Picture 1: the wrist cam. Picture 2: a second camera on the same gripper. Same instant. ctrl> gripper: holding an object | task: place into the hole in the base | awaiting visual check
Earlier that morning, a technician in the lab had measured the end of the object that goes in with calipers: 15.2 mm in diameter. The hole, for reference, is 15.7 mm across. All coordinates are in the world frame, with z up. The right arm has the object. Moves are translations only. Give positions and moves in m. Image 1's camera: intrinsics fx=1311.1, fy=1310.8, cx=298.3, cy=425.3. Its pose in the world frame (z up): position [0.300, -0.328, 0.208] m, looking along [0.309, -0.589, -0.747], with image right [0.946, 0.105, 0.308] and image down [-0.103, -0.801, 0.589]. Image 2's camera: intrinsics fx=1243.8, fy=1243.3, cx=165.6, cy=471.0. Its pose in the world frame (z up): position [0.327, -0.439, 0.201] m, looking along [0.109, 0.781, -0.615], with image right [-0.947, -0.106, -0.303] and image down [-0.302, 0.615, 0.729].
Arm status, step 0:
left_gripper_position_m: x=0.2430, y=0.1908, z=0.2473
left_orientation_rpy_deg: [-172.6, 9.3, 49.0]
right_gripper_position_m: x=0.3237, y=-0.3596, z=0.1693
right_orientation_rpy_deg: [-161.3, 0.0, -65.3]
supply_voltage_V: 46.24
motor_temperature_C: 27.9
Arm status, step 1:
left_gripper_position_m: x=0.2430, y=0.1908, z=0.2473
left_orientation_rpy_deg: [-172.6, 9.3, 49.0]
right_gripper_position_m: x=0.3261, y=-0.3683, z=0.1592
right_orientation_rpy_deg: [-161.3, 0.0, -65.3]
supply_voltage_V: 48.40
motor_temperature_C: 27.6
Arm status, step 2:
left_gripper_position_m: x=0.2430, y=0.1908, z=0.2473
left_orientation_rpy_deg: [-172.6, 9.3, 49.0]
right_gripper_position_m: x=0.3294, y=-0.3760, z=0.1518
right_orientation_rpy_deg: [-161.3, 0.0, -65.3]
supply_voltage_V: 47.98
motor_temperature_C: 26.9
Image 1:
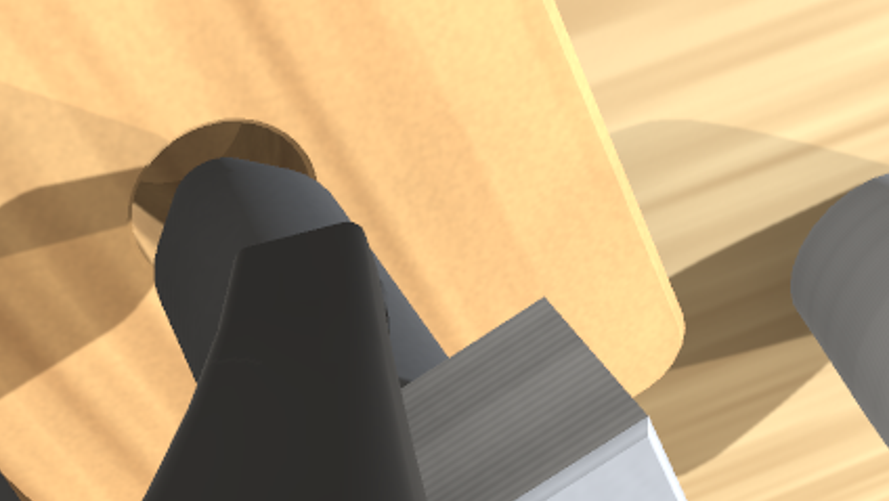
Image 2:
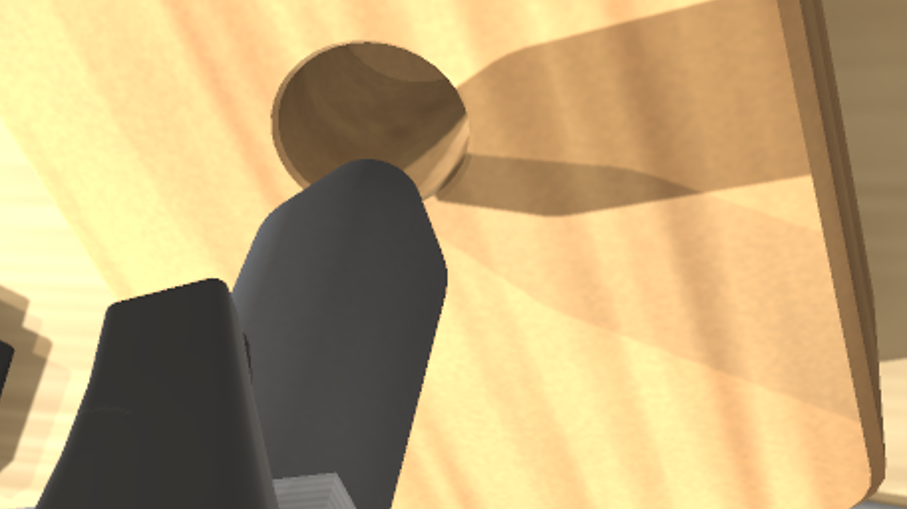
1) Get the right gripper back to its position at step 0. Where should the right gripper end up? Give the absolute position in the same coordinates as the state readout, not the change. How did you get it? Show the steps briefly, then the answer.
Now at x=0.3294, y=-0.3760, z=0.1518
Move by x=-0.0057, y=0.0164, z=0.0175
x: 0.3294 - 0.0057 = 0.3237
y: -0.3760 + 0.0164 = -0.3596
z: 0.1518 + 0.0175 = 0.1693
Final answer: x=0.3237, y=-0.3596, z=0.1693
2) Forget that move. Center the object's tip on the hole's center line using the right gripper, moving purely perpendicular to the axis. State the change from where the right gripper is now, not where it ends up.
x=0.0017, y=-0.0030, z=0.0000
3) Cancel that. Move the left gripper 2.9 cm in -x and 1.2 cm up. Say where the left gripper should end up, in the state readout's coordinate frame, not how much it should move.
x=0.2140, y=0.1908, z=0.2593
